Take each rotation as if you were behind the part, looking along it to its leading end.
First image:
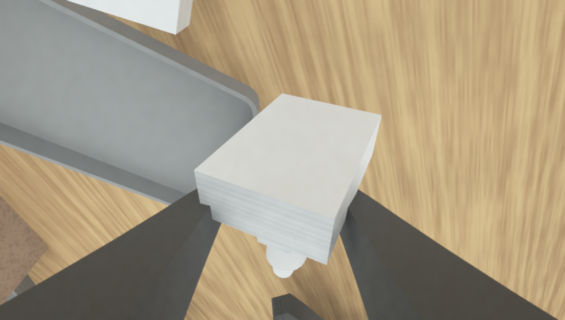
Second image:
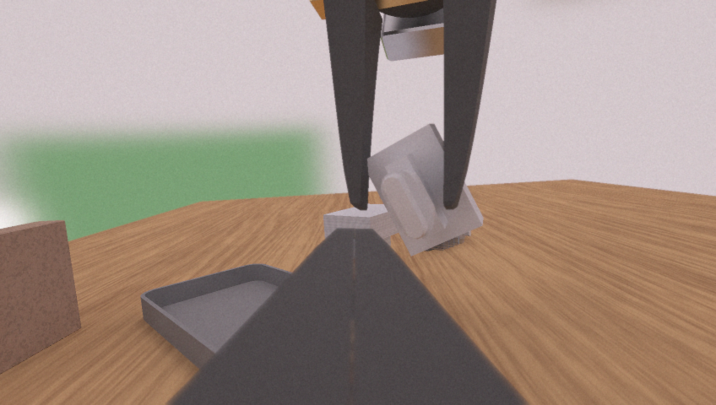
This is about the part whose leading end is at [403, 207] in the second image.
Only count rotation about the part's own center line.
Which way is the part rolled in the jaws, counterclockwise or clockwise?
clockwise
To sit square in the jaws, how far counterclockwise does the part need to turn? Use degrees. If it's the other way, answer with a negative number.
24.8
